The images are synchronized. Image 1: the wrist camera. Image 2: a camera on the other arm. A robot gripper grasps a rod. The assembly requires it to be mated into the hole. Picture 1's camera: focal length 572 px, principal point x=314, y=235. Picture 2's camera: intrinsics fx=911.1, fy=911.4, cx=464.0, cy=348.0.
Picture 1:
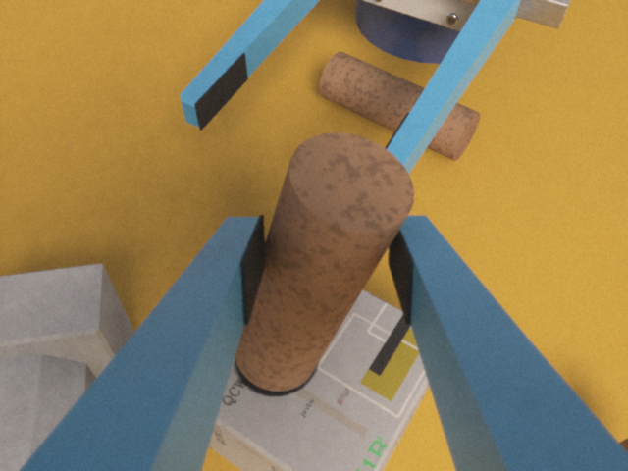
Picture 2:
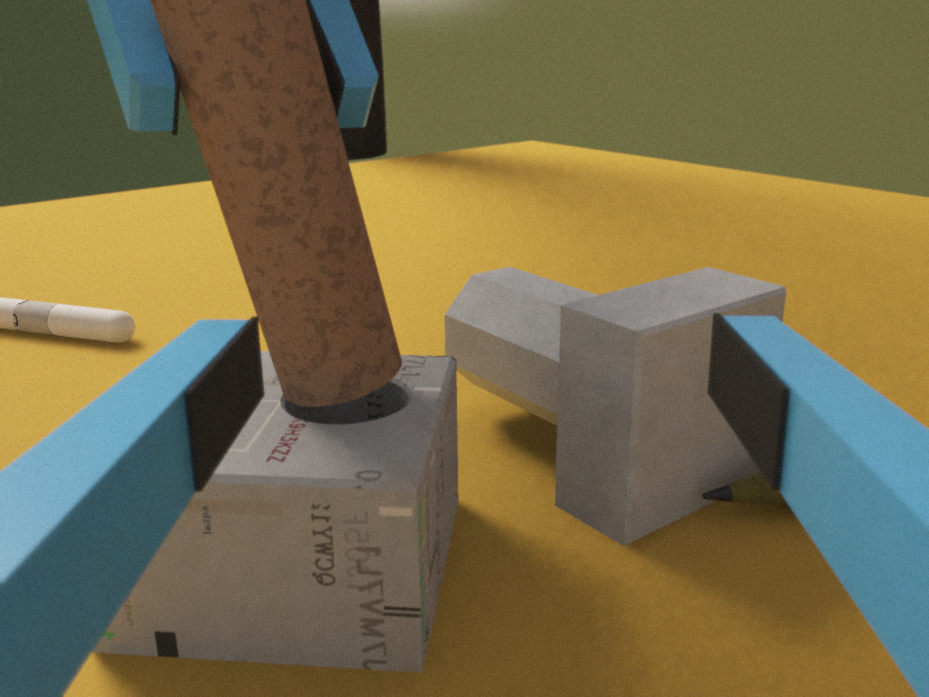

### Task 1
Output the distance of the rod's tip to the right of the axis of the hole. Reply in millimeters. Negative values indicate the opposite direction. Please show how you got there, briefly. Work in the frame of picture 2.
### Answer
Tip at x=342, y=374, hole at x=346, y=396
Gap along the axis ≈ 4.2 mm
Pushed straight in, it lands at x=343, y=395
Its miss has a component of 2.8 px to the left
Scale that way ≈ 5.31 px/mm
Offset = 2.8 / 5.31 = 0.5 mm
Answer: -0.5
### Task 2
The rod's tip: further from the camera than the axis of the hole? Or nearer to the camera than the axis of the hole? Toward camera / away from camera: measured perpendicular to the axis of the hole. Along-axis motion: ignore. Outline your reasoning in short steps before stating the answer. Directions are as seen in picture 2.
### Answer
Picture 2: tip at x=342, y=374, hole at x=346, y=396
Picture 1: tip at x=276, y=350, hole at x=275, y=354
Let g be the gap along the axis, d the offset away from picture 2's camera, and s the offset to the right in picture 2
s ≈ -0.5 mm
In picture 2 it looks 4.1 mm out along the axis: 0.92 g + 0.39 d = 4.1
In picture 1 it looks 1.0 mm out along the axis: 0.43 g - 0.82 d + 0.37 s = 1.0
Solving: g = 4.1 mm, d = 0.7 mm
Answer: further
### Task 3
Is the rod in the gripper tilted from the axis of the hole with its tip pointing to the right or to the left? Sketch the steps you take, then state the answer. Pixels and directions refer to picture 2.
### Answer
Tip at x=342, y=374
50 mm back along its center line: x=263, y=112
If it were straight, that would be at x=326, y=101
The difference has a component of 63.2 px to the left
At about 6.05 px/mm, that's 63.2 / 6.05 = 10.4 mm
Its back end leans asin(10.4 / 50) = 12° that way, so its tip points to the right
Answer: right
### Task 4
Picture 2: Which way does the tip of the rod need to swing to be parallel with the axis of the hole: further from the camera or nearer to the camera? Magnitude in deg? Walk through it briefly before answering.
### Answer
If it were straight, the rod would be seen about 68° from end-on
It's seen about 65° from end-on
Its back end leans 68 - 65 = 3° nearer to the camera, so its tip points further from the camera
Answer: nearer, 3°
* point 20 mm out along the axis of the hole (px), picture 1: x=273, y=319
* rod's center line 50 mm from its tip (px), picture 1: x=322, y=248
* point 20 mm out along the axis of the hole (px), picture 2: x=340, y=295
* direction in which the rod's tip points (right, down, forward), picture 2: [0.21, 0.88, 0.42]
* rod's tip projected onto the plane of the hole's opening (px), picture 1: x=276, y=357
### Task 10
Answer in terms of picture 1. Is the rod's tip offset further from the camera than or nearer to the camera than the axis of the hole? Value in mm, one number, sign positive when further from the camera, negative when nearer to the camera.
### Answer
-0.9
